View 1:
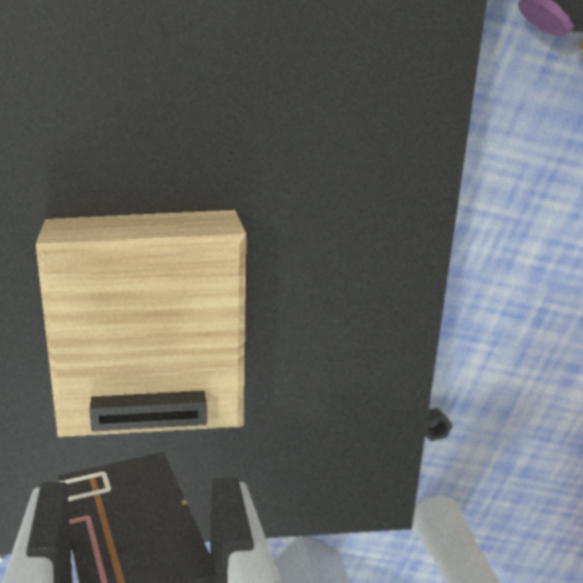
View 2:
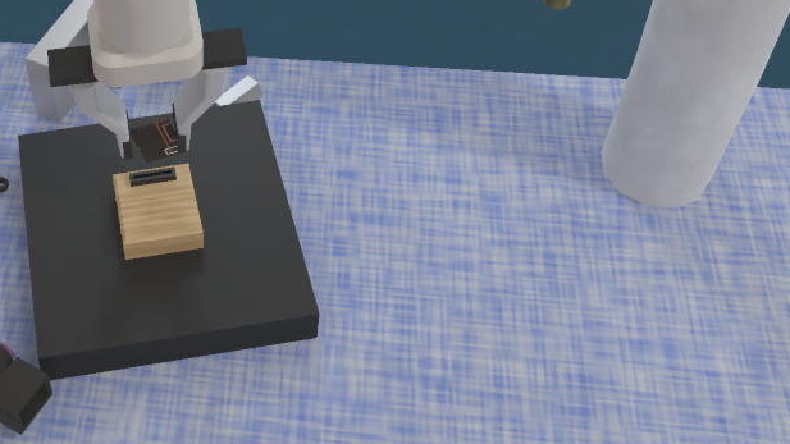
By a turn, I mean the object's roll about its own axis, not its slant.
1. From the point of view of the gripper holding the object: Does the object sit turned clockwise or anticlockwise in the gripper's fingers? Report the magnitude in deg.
0°
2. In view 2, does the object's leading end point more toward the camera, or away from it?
away
